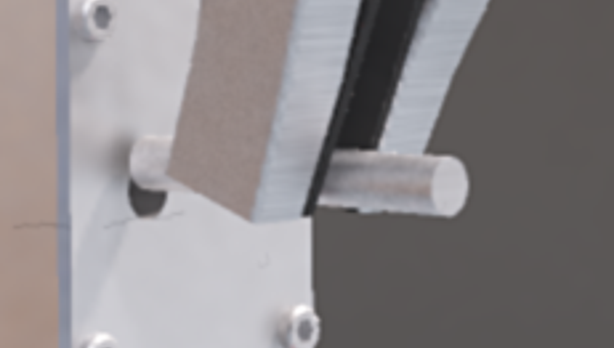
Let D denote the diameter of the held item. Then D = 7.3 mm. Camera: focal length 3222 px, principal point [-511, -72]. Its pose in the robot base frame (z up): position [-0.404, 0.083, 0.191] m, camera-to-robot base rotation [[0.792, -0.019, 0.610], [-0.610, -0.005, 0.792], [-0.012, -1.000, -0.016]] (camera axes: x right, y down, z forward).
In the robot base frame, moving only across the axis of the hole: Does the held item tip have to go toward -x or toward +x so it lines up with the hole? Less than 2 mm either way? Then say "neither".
+x
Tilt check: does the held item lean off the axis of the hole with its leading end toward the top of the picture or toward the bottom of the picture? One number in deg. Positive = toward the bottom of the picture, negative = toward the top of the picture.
0
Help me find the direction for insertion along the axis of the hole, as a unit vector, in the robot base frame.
[0.00, 1.00, 0.00]
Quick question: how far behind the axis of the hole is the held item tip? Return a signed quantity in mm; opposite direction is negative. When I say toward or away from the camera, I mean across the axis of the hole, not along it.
-3.1
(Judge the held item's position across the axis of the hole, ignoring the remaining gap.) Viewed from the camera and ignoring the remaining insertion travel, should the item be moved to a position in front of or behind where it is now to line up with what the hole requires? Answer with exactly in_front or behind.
behind
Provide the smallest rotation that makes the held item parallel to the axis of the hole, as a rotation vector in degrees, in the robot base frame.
[0, 0, 0]
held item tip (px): [147, 162]
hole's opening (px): [148, 190]
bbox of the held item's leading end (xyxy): [129, 135, 165, 188]
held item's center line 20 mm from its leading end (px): [265, 171]
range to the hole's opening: 45.2 cm
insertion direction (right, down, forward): [-0.61, 0.00, 0.79]
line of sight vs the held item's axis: 49 degrees
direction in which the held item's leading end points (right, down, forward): [-0.61, 0.00, 0.79]
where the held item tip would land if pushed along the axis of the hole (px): [135, 161]
